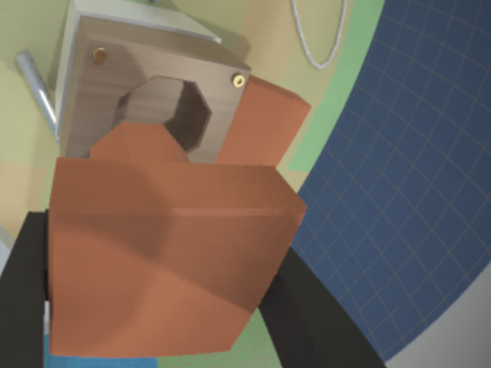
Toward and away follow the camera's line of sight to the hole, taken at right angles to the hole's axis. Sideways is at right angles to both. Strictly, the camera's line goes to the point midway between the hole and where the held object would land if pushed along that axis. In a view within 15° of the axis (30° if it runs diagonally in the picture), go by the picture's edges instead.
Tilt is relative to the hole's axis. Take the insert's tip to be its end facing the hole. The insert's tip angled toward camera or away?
away
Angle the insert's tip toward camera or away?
toward
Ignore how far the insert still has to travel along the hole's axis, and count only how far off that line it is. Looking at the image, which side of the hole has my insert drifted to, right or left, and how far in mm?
Left, 15.0 mm
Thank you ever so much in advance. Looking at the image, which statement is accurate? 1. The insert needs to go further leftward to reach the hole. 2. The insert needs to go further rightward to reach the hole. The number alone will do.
2
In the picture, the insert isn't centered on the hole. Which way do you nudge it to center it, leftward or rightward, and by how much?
Rightward, 15.0 mm
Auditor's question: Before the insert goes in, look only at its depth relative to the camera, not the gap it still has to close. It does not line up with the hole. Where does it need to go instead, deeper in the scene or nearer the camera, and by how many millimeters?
Nearer the camera, 3.5 mm
